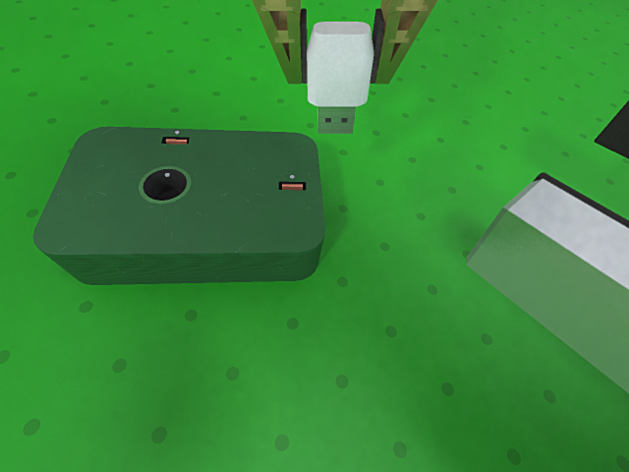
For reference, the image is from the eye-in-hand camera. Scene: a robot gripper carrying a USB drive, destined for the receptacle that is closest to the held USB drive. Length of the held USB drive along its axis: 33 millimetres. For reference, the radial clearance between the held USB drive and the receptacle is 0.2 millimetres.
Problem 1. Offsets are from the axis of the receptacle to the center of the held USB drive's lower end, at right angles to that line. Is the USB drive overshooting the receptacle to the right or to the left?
right
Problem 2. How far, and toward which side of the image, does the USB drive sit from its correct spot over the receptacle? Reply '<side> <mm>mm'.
right 14.2mm
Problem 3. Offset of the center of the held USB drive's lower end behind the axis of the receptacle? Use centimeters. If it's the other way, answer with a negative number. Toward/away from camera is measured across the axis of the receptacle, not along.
-0.56
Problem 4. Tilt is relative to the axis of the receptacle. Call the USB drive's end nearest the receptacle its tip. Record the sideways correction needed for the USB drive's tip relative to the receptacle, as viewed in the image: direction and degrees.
Left, 5°
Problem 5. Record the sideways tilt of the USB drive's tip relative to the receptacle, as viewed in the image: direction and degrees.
Right, 5°
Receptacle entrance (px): [292, 185]
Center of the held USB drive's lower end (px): [335, 130]
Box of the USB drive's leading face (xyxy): [317, 125, 352, 134]
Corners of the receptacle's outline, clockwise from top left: [278, 181], [305, 181], [306, 190], [278, 189]
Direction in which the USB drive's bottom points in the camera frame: [0.00, 0.55, 0.83]
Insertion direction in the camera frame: [-0.09, 0.53, 0.84]
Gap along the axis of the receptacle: 3.83 cm
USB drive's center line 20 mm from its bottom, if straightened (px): [345, 75]
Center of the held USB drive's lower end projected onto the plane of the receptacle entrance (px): [322, 199]
